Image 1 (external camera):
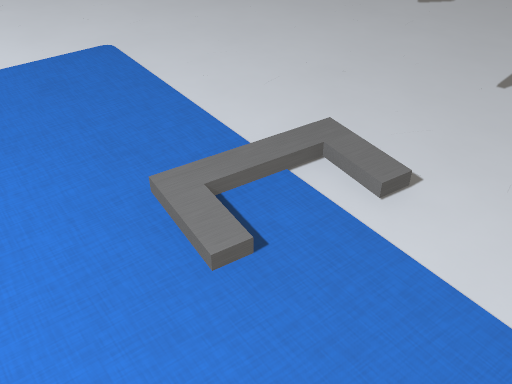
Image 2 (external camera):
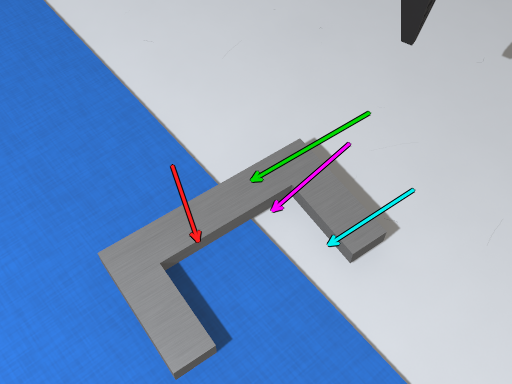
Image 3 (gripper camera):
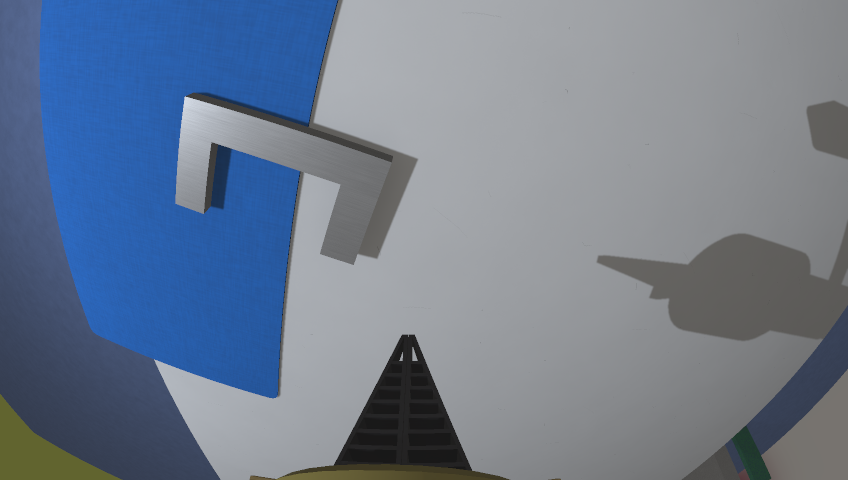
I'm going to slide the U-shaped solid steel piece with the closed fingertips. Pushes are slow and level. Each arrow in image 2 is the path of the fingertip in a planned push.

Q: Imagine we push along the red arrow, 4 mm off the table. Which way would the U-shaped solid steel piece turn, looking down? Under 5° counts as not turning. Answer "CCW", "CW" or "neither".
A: CCW
